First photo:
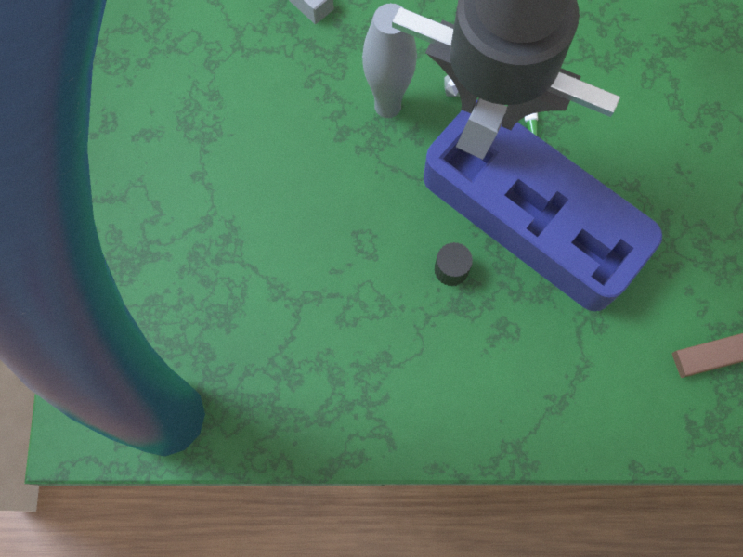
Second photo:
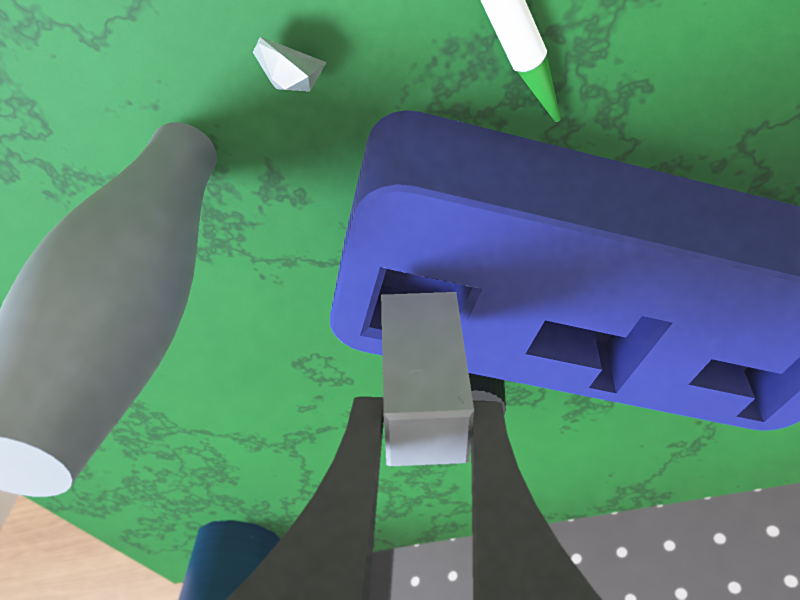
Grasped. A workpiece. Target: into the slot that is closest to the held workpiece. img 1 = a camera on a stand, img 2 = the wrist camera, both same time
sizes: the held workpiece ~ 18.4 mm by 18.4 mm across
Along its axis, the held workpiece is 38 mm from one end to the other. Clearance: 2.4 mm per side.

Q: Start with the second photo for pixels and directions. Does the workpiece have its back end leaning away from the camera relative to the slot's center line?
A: No
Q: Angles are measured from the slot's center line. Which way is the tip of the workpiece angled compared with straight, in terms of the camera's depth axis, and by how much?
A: Away from the camera, 3°
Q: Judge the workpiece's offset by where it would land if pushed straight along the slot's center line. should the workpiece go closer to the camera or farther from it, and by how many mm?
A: farther from the camera, 6 mm
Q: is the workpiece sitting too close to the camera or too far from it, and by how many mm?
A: too close to the camera, 6 mm
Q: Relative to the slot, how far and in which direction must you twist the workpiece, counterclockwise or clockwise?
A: Twist it 15° clockwise.
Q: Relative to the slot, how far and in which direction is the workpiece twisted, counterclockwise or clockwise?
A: It's twisted 15° counterclockwise.
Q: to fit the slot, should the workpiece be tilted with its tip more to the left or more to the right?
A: right
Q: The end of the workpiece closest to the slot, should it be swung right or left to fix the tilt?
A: It should be swung right.
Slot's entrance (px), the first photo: [468, 155]
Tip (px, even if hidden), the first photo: [474, 141]
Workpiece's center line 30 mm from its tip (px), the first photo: [486, 119]
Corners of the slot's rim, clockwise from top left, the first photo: [465, 131], [494, 153], [472, 179], [442, 157]
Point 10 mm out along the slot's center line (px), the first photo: [470, 148]
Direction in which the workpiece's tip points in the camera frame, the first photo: [-0.10, 0.28, 0.95]
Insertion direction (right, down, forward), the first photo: [0.00, 0.28, 0.96]
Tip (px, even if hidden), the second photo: [418, 317]
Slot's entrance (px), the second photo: [418, 313]
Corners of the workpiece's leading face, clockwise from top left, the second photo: [385, 294], [451, 292], [449, 339], [387, 341]
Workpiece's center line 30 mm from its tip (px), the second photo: [426, 411]
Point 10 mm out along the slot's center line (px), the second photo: [417, 340]
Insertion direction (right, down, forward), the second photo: [0.06, -0.71, 0.70]
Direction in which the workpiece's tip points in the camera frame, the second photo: [-0.04, -0.67, 0.74]
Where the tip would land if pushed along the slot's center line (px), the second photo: [419, 296]
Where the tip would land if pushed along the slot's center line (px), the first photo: [473, 147]
